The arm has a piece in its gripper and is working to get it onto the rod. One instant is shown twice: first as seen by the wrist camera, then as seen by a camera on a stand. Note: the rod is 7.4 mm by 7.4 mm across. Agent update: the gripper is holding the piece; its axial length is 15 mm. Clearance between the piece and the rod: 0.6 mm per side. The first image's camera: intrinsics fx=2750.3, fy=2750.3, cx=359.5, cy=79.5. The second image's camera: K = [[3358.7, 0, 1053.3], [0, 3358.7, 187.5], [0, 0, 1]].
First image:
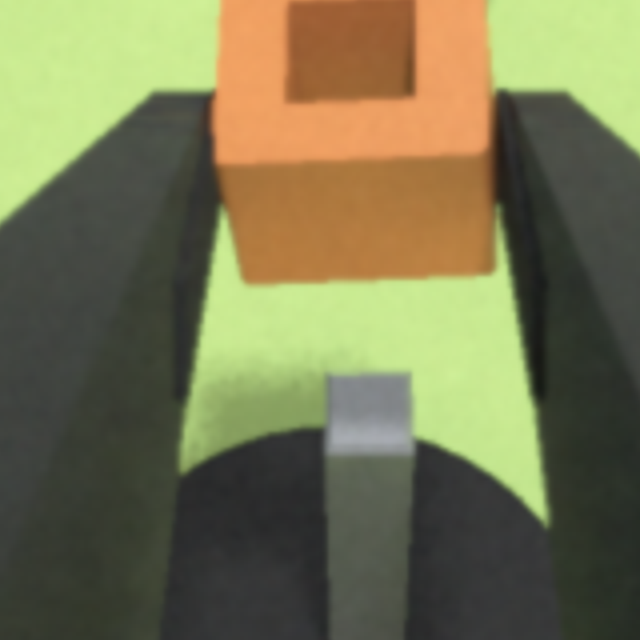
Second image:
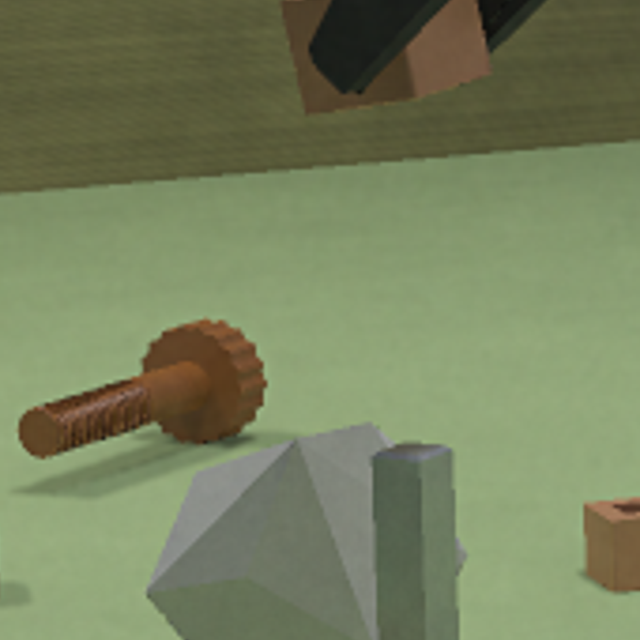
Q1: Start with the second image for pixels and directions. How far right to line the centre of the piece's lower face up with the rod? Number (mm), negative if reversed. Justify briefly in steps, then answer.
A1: Bottom at (399, 95), rod at (412, 448)
Gap along the axis ≈ 45.1 mm
Pushed straight on, it lands at (411, 448)
Its miss has a component of 0.6 px left
Scale that way ≈ 8.02 px/mm
Offset = 0.6 / 8.02 = 0.1 mm
Final answer: 0.1
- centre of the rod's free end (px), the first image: (369, 409)
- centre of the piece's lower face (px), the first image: (369, 176)
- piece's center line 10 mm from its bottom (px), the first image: (356, 90)
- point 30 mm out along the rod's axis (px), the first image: (370, 264)
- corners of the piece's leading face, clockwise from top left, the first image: (247, 81), (493, 69), (498, 278), (239, 288)
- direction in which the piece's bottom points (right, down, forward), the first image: [0.09, 0.60, 0.80]
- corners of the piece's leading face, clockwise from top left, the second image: (302, 117), (383, 90), (495, 74), (417, 100)
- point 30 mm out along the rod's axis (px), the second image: (404, 214)
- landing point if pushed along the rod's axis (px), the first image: (367, 409)
